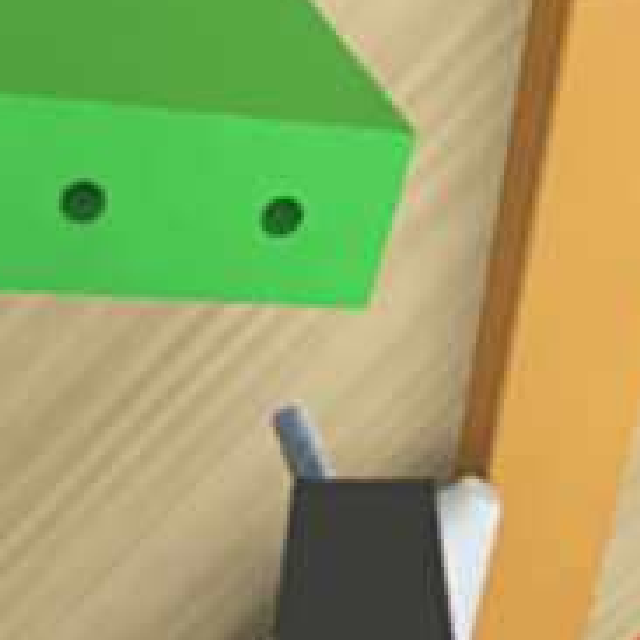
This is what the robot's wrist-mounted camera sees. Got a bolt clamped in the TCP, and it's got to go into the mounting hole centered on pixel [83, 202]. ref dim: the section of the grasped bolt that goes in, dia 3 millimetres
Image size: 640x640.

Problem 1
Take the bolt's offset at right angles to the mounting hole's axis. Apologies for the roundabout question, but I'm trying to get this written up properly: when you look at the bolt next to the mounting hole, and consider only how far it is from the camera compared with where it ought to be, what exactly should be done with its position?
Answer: Move it farther from the camera
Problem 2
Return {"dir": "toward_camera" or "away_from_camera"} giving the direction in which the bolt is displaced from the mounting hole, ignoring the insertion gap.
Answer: {"dir": "toward_camera"}
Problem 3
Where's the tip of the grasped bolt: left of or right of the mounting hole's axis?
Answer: Right
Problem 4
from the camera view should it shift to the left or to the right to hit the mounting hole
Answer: to the left
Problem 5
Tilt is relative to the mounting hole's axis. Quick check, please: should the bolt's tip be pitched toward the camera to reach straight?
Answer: No
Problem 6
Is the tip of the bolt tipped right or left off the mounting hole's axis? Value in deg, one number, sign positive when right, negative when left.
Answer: +6.1
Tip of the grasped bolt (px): (288, 415)
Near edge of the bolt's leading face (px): (283, 403)
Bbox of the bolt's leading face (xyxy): [269, 401, 308, 428]
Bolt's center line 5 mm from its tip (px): (308, 465)
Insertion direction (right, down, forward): [-0.34, -0.64, 0.69]
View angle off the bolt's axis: 51.8 degrees
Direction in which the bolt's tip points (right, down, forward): [-0.30, -0.80, 0.52]
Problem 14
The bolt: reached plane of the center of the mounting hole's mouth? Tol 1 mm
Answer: No
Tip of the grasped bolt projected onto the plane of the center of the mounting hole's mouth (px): (142, 153)
